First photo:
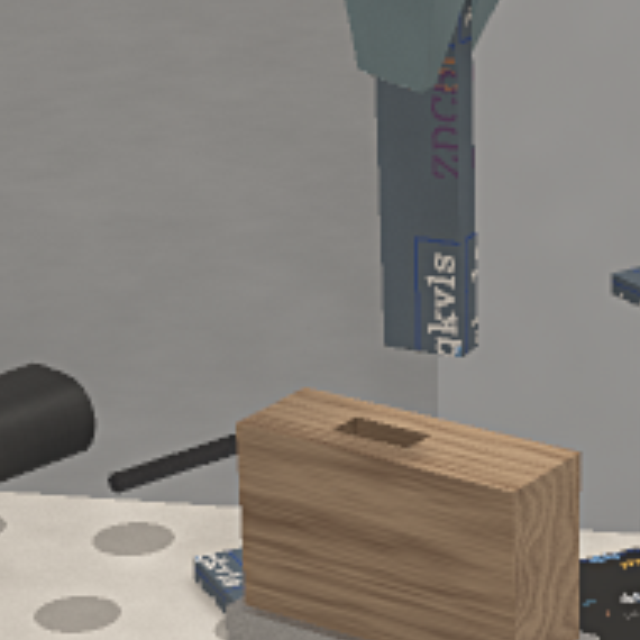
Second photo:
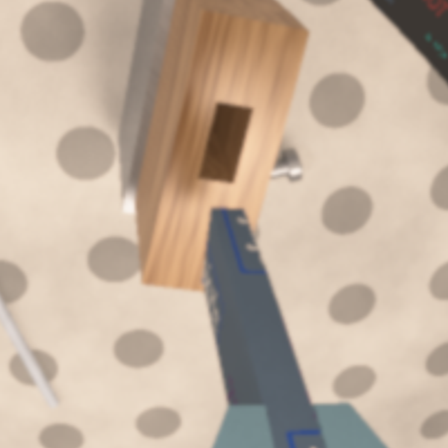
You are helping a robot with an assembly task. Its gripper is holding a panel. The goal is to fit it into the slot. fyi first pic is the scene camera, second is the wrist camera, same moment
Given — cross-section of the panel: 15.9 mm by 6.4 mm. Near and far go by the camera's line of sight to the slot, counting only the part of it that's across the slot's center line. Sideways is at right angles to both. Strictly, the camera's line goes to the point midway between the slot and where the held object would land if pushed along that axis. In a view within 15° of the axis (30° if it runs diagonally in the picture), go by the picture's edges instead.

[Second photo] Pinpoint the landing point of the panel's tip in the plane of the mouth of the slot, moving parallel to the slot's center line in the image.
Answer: x=208, y=195
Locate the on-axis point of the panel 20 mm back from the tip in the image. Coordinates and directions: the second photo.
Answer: x=240, y=306
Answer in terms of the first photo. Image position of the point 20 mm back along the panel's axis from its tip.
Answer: x=428, y=241
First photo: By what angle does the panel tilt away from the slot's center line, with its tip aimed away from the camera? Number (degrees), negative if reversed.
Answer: 0
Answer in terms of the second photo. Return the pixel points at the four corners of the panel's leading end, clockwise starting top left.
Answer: x=210, y=206, x=244, y=207, x=234, y=279, x=201, y=279
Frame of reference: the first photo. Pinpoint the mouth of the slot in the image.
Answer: x=381, y=432
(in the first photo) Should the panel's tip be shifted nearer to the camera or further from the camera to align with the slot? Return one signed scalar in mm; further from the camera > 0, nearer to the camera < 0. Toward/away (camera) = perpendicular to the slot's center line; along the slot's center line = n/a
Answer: +7.8
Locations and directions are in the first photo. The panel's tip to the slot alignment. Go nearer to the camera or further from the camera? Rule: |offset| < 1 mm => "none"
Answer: Further
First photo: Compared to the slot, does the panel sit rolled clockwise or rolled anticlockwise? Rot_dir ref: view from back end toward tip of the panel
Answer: Anticlockwise
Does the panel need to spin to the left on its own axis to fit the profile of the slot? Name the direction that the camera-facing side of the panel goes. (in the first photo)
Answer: Yes
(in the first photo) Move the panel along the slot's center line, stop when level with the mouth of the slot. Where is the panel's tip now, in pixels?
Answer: x=432, y=446
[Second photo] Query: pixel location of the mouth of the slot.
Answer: x=225, y=143
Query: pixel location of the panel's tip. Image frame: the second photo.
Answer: x=222, y=244
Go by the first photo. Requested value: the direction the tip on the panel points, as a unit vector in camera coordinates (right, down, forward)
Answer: [0.05, 0.87, 0.48]
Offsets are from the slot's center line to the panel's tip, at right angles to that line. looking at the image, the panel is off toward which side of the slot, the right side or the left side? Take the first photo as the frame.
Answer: the right side
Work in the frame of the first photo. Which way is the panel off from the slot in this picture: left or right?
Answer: right
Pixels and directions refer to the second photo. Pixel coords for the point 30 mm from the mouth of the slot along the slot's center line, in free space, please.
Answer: x=253, y=215
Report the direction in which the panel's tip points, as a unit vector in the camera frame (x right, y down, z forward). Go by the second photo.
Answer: [0.02, -0.48, 0.88]
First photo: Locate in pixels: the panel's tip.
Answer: x=431, y=346
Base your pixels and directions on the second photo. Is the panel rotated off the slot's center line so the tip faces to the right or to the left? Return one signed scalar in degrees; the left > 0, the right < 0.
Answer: 0
